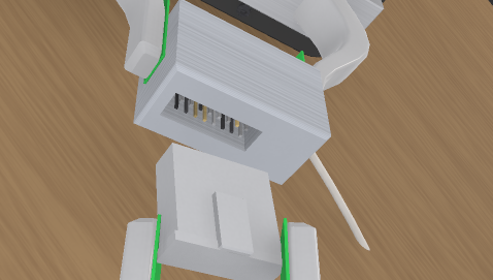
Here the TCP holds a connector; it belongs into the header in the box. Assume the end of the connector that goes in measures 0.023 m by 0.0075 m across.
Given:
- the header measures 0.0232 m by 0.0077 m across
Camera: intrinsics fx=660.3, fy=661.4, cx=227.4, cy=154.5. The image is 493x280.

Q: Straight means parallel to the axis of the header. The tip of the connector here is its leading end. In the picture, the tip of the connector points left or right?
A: left
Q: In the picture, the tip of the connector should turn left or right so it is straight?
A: right
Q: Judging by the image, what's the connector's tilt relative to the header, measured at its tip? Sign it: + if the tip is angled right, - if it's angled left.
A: -5°
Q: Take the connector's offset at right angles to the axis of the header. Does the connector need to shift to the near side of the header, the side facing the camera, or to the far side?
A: far
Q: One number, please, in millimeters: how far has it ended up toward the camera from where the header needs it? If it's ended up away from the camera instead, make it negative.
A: +3.3 mm
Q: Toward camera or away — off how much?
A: 3.3 mm toward the camera.
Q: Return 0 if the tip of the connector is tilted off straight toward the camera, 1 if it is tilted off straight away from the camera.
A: 0
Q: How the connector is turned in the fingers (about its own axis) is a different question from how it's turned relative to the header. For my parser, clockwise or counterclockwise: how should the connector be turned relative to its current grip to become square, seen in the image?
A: counterclockwise
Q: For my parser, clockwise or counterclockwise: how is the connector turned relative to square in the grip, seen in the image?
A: clockwise
